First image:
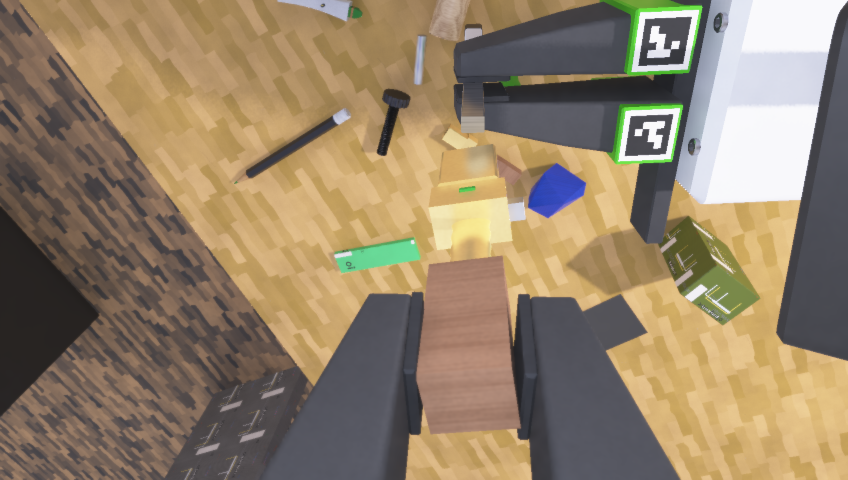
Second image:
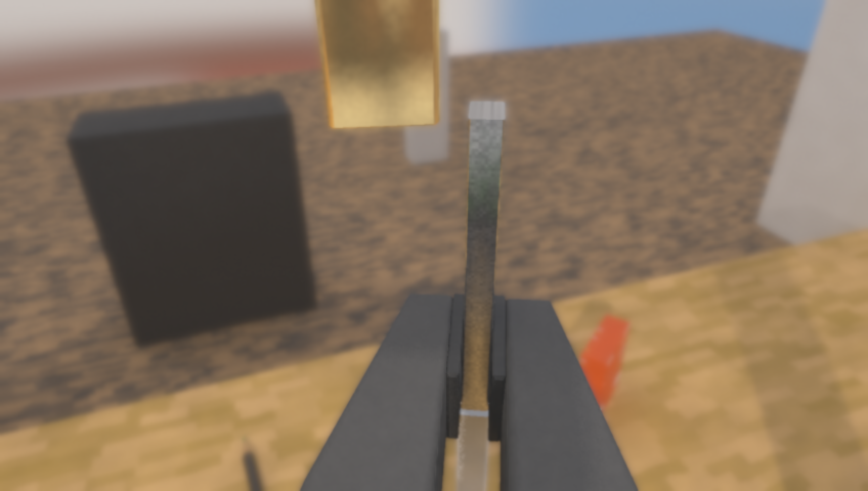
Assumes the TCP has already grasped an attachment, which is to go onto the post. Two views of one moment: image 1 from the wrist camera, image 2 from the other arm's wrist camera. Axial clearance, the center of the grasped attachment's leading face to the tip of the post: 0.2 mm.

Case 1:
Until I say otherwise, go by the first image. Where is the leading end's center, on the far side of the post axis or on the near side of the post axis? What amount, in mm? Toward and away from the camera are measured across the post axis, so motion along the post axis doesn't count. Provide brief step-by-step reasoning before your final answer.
The first image: leading end at [471, 169], post at [472, 124]
The second image: leading end at [384, 105], post at [487, 109]
Let g be the gap along the axis, d the offset away from the first image's camera, and s the offset to the right in the first image
s ≈ -0.3 mm
In the first image it looks 11.0 mm out along the axis: 0.33 g + 0.95 d = 11.0
In the second image it looks 0.2 mm out along the axis: 0.93 g - 0.36 s = 0.2
Solving: g = 0.1 mm, d = 11.5 mm
So: Far side, 11.5 mm
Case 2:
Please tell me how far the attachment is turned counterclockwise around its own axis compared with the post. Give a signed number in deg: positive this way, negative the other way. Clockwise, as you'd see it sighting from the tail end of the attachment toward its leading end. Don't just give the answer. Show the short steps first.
Across its leading end, its midline runs from [445, 172] to [497, 165]
Matched to the post, that would run from [444, 169] to [498, 169]
So it's rolled about 9° counterclockwise
So: 9
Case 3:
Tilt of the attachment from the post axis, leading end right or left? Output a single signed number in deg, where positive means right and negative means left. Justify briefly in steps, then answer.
Leading end at [471, 169]
50 mm back along its center line: [470, 280]
If it were straight, that would be at [470, 280]
The difference has a component of 0.1 px right
At about 5.66 px/mm, that's 0.1 / 5.66 = 0.0 mm
Its tail end leans asin(0.0 / 50) = 0° that way
So: 0
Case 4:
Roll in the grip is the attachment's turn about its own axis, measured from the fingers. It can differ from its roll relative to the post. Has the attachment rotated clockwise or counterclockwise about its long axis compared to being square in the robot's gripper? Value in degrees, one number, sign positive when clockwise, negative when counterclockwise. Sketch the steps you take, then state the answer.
Across its leading end, its midline runs from [445, 172] to [497, 165]
Square in the fingers, that would run from [444, 169] to [498, 169]
So it's rolled about 9° counterclockwise
So: -9
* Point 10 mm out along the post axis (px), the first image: [472, 139]
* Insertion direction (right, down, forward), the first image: [0.09, -0.50, 0.86]
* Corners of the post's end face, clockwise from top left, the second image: [469, 100], [505, 101], [506, 119], [467, 119]
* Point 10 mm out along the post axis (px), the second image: [491, 15]
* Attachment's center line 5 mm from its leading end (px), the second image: [382, 61]
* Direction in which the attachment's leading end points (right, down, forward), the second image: [0.02, 0.83, 0.55]
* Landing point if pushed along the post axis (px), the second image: [384, 107]
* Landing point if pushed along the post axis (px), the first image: [471, 168]
